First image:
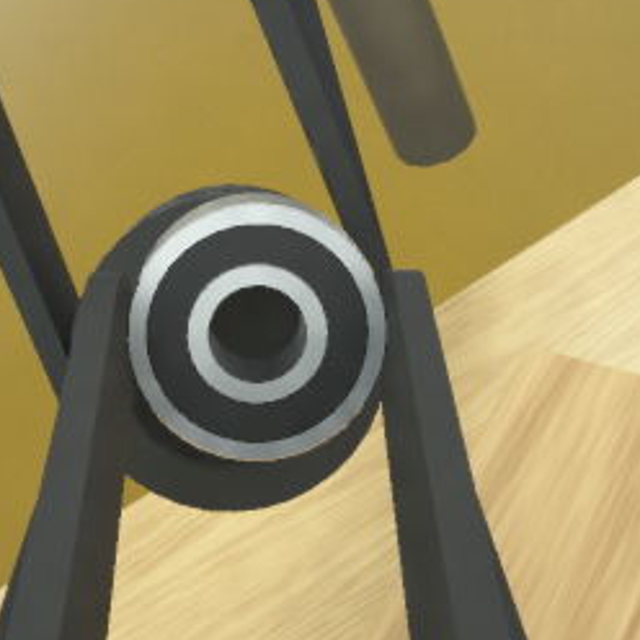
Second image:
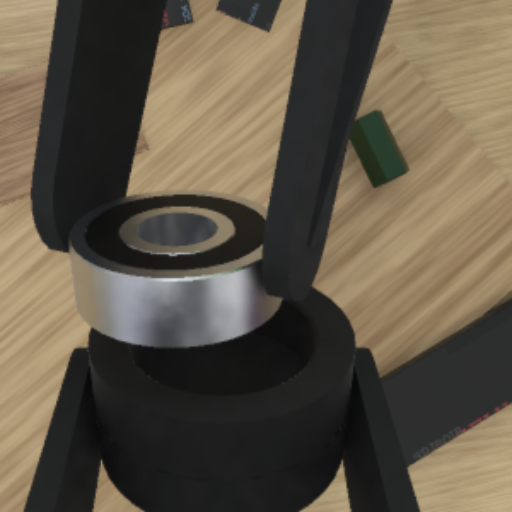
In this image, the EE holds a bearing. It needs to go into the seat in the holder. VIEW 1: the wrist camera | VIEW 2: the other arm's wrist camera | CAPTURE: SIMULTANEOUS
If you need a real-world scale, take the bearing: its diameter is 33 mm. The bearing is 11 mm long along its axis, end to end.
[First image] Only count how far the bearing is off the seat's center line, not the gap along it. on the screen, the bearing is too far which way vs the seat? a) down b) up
b
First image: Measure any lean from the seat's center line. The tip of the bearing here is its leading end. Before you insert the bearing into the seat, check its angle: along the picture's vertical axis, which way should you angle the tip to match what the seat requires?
Down
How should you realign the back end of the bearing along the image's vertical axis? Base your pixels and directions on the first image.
Tilt it up
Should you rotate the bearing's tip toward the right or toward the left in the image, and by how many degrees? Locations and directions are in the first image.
Toward the right, 2°
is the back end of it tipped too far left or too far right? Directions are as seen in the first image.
right
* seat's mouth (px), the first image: [229, 355]
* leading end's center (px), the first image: [255, 314]
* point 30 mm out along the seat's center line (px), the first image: [223, 412]
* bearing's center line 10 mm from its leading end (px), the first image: [257, 332]
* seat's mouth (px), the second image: [221, 332]
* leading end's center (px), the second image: [179, 290]
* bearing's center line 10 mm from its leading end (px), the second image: [177, 233]
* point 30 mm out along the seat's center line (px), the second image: [221, 174]
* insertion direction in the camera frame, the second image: [0.00, 0.85, 0.53]
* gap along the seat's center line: 12.8 mm
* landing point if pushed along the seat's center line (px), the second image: [182, 354]
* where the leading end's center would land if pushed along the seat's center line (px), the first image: [255, 297]
